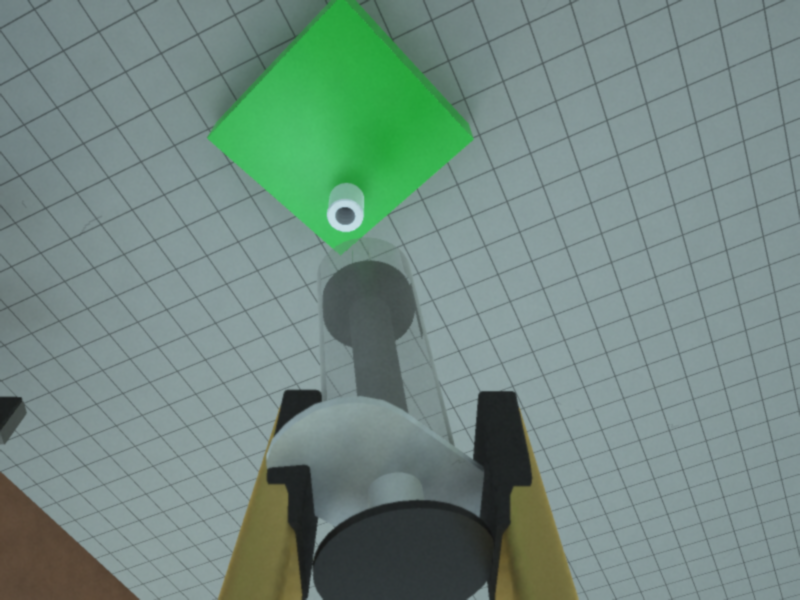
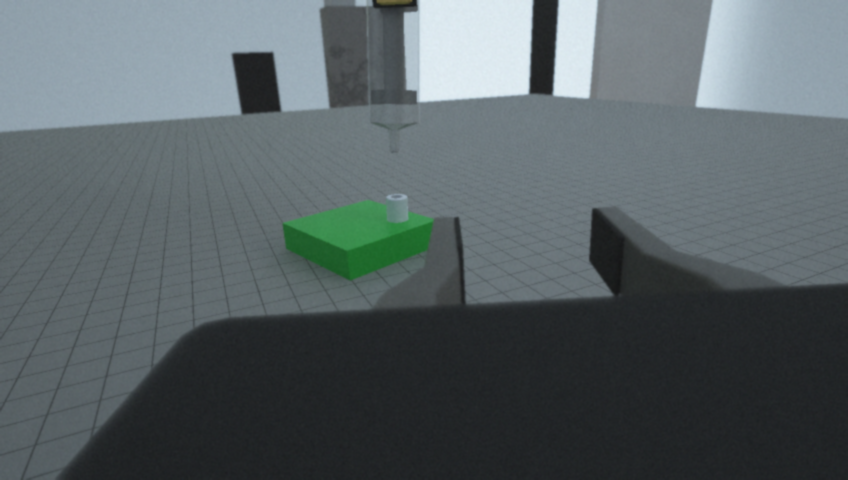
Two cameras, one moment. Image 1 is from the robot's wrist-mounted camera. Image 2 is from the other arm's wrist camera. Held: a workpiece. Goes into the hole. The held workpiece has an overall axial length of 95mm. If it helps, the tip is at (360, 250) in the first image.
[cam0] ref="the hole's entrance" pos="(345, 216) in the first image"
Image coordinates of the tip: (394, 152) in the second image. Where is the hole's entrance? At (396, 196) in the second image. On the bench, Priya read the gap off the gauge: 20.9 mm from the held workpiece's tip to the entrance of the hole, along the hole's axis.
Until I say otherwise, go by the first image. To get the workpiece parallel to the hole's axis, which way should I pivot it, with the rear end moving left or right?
left

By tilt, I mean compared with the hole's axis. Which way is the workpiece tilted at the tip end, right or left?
Left

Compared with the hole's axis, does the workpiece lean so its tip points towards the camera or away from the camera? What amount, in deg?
towards, 2°

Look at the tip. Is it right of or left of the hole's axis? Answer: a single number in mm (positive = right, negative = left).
+4.9
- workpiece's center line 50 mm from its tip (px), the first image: (378, 375)
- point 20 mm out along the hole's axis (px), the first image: (341, 249)
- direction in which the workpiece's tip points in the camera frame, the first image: [-0.12, -0.56, 0.82]
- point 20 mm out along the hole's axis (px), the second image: (394, 155)
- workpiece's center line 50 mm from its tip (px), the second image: (393, 40)
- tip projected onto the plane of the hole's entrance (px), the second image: (396, 193)
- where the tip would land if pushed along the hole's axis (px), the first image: (362, 215)
